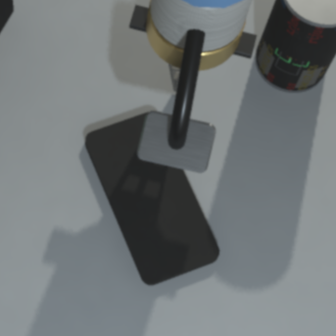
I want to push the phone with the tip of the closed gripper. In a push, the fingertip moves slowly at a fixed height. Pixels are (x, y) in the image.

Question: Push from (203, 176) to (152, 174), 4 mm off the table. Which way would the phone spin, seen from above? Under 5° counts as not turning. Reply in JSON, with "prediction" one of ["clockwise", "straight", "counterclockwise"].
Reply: {"prediction": "counterclockwise"}
